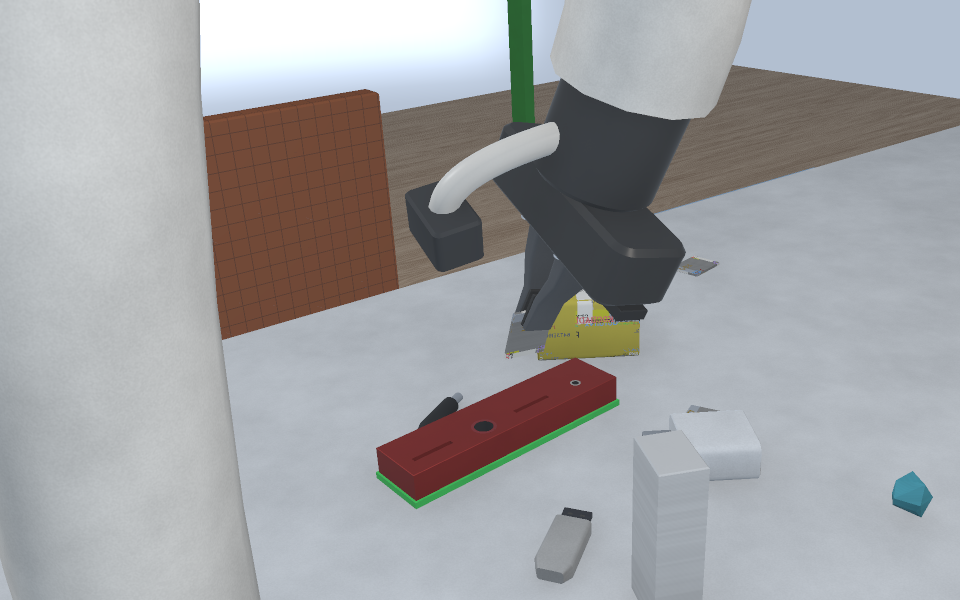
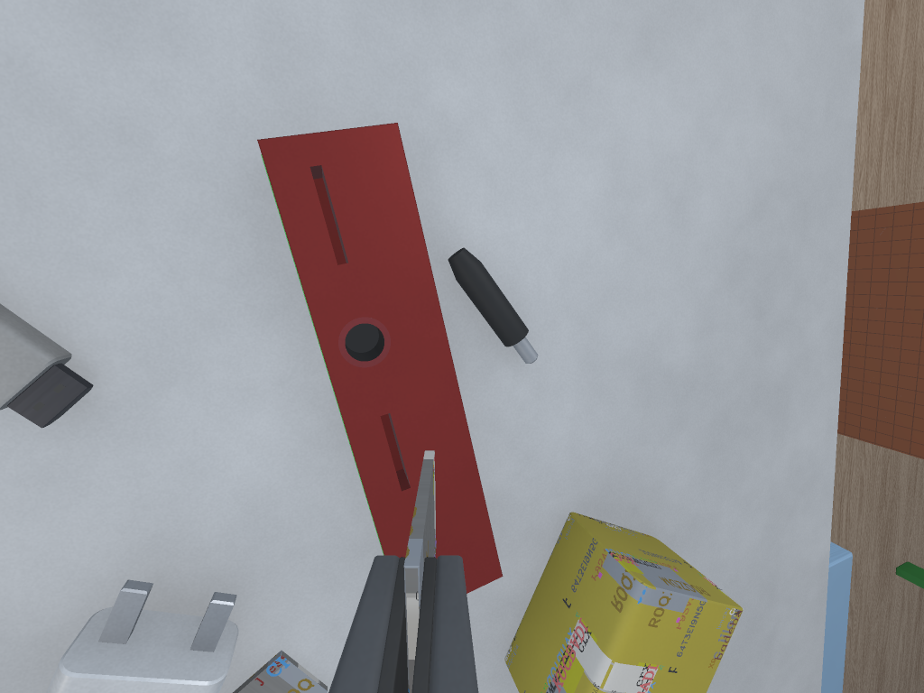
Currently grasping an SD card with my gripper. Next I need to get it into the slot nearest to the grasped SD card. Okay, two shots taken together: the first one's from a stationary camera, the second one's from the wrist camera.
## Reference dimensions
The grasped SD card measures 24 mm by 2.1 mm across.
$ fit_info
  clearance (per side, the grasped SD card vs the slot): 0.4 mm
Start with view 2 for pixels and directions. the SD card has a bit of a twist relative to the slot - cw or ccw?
cw
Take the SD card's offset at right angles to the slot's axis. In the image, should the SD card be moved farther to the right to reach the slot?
No
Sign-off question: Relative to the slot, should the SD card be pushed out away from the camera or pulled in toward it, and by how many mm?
Out away from the camera, 0.8 mm
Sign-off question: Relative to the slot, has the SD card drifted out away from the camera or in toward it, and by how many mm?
In toward the camera, 0.8 mm
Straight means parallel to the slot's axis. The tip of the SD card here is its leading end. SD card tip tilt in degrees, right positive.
18
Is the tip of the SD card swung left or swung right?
It's swung right.
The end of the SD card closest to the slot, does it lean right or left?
It leans right.
